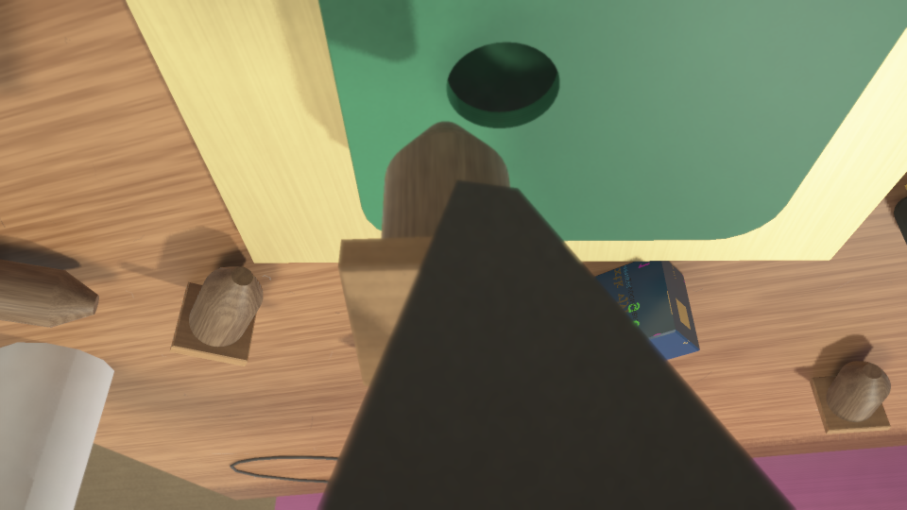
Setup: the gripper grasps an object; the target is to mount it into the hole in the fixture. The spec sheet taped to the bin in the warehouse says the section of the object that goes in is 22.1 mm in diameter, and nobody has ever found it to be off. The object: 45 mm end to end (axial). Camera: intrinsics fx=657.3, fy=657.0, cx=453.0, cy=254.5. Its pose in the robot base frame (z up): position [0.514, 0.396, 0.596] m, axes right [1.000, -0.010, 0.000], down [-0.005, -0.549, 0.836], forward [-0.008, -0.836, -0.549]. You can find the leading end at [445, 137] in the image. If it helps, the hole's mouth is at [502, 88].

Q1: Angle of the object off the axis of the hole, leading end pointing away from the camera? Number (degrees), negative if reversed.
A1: +9
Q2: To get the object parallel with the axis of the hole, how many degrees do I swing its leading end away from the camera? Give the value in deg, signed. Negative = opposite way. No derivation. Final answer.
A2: -9
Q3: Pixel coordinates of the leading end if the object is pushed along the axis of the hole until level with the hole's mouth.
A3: [445, 85]
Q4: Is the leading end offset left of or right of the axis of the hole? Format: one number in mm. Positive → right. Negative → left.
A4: -11.6
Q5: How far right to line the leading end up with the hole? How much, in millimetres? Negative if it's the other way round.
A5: +11.6
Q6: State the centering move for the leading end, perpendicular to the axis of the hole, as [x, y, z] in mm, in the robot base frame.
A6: [11.6, -0.9, 0.0]
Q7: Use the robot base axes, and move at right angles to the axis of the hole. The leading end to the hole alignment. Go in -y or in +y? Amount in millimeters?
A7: -y, 0.9 mm
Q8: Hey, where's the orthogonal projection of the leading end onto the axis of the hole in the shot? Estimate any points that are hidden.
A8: [505, 140]
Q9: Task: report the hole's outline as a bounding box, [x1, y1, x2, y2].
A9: [446, 42, 559, 128]
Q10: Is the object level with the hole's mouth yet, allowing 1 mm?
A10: No
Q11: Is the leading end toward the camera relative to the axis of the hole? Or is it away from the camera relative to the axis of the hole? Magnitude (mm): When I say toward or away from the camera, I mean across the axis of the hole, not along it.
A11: Toward, 1.3 mm
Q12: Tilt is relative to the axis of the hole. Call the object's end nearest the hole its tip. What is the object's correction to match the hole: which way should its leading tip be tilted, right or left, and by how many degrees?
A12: Right, 2 degrees
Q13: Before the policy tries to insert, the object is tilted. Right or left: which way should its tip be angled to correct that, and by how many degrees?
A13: Right, 2 degrees
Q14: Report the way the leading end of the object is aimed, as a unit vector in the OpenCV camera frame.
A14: [-0.03, -0.74, 0.67]
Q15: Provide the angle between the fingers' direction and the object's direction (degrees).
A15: 9°
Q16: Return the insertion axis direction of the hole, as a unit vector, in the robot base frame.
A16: [0.00, 0.00, -1.00]
